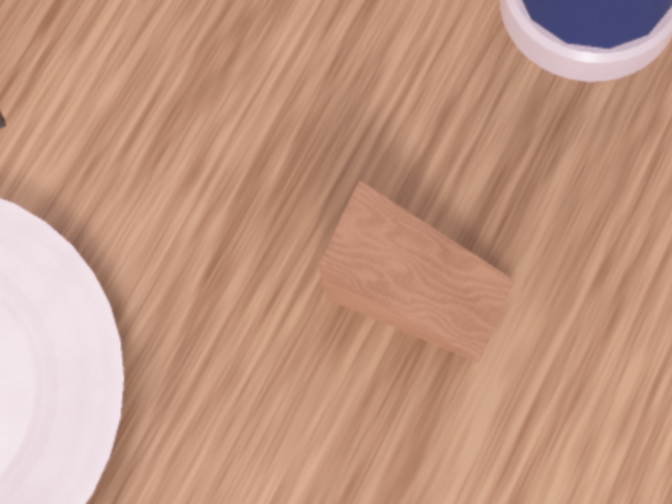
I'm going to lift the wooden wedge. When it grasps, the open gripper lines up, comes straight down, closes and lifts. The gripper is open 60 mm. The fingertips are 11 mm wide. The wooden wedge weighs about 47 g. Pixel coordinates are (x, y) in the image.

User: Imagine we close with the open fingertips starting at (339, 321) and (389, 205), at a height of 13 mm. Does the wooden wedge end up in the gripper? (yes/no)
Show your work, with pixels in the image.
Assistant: Way in: clear.
The fingers overlap it by 29 mm from their tips.
Width at the pads: 42 mm
Once gripped, the pads press on it head-on.
Weight: about 47 g
Center of mass: (397, 270), 16 mm horizontally from the middle of where it's gripped
The pads can hold that.
Answer: yes
